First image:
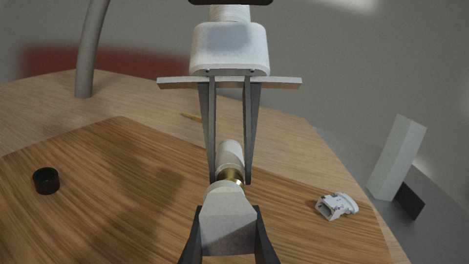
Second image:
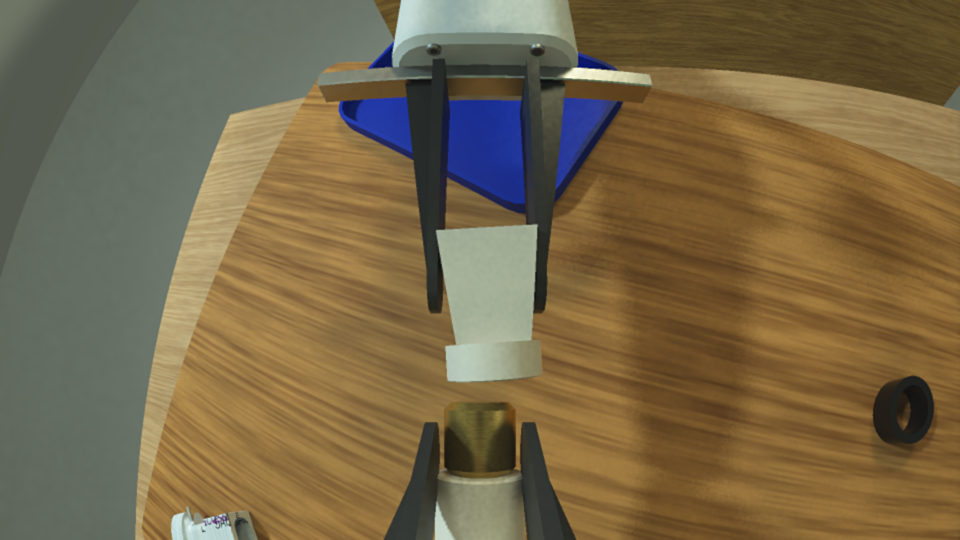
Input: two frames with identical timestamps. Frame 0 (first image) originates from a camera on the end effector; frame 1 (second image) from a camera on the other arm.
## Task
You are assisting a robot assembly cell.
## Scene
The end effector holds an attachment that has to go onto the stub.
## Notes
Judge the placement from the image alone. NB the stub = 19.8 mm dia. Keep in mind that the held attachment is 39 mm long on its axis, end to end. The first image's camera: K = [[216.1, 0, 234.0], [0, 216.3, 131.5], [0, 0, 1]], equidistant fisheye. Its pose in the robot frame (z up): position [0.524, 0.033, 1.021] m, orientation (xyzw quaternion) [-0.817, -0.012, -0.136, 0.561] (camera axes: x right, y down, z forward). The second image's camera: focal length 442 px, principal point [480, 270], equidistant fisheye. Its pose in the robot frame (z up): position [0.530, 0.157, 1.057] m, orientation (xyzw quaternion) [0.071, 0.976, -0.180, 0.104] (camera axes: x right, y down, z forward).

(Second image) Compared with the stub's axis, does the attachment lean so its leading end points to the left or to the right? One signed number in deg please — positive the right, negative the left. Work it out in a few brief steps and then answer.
Leading end at [495, 378]
30 mm back along its center line: [488, 272]
If it were straight, that would be at [494, 273]
The difference has a component of 6.3 px to the left
At about 3.48 px/mm, that's 6.3 / 3.48 = 1.8 mm
Its rear end leans asin(1.8 / 30) = 3° that way, so its leading end points to the right
Answer: 3

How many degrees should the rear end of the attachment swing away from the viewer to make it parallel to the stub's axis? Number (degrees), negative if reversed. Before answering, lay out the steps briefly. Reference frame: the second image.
If it were straight, the attachment would be seen about 92° from end-on
It's seen about 87° from end-on
Its rear end leans 92 - 87 = 5° toward the viewer, so its leading end points away from the viewer
Answer: 5
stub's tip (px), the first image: [230, 192]
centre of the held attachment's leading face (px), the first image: [224, 198]
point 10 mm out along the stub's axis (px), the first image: [230, 200]
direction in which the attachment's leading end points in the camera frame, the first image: [-0.10, -0.19, 0.98]
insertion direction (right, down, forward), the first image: [-0.03, -0.28, 0.96]
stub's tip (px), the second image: [480, 402]
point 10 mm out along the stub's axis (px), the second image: [480, 366]
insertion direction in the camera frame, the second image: [0.00, 0.96, -0.27]
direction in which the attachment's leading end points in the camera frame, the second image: [0.06, 0.98, -0.19]
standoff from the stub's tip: 6.7 mm
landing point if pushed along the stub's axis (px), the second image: [495, 402]
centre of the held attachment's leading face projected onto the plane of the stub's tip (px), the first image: [224, 193]

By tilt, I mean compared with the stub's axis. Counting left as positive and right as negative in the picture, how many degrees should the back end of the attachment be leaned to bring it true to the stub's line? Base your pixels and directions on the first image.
4°

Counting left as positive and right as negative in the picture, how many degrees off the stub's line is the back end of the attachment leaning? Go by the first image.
-4°
